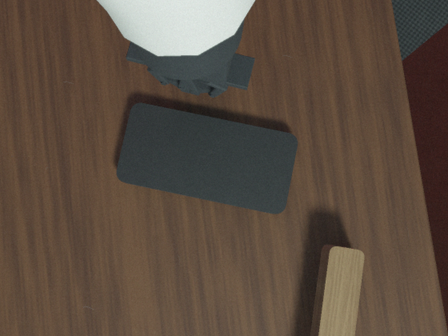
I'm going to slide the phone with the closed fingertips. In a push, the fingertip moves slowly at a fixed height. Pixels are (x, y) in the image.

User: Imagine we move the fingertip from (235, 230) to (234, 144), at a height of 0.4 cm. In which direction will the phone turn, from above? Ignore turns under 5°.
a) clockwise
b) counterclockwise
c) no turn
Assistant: b
